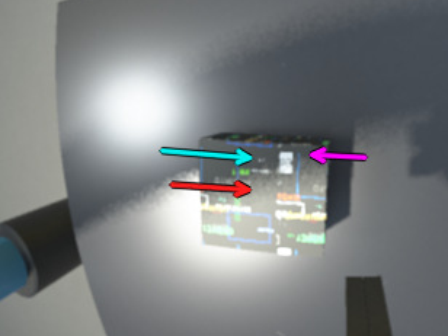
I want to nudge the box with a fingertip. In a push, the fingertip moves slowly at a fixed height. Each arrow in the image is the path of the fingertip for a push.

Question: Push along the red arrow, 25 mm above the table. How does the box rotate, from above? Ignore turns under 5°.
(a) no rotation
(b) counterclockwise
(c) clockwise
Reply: a
